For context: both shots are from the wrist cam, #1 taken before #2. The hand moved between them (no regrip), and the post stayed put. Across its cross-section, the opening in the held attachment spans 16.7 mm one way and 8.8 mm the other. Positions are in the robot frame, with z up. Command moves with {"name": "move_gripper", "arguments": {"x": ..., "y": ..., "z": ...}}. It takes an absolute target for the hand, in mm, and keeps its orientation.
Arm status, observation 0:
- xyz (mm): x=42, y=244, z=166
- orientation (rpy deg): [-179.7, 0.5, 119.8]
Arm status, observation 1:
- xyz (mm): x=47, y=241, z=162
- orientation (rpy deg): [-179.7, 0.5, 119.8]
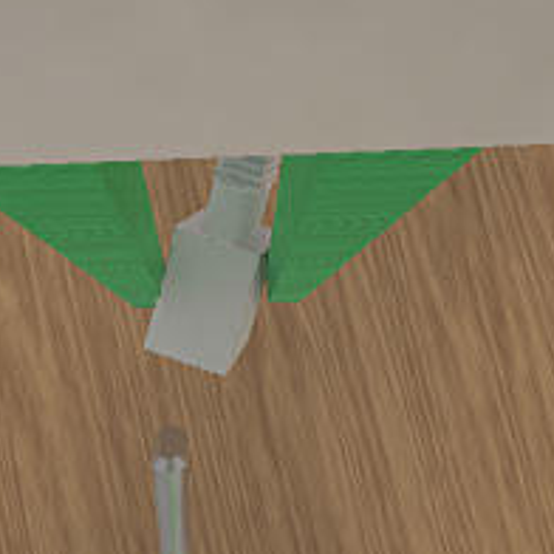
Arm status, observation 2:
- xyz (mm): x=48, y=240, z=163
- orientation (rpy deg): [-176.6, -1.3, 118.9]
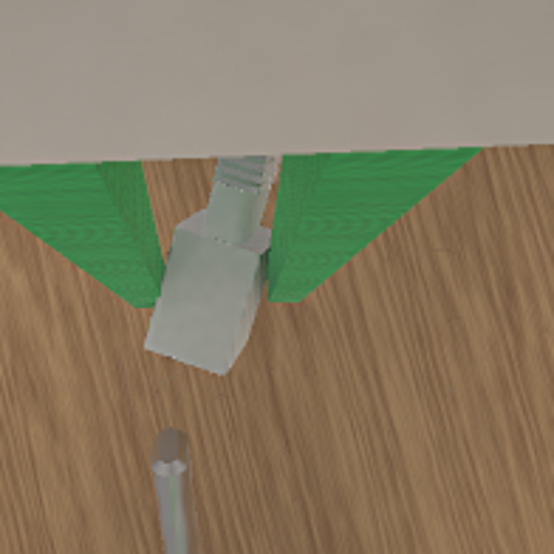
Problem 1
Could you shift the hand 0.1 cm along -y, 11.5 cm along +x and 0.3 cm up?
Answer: {"name": "move_gripper", "arguments": {"x": 163, "y": 239, "z": 166}}

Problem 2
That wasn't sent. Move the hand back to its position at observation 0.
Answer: {"name": "move_gripper", "arguments": {"x": 42, "y": 244, "z": 166}}

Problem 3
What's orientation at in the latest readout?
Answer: [-176.6, -1.3, 118.9]
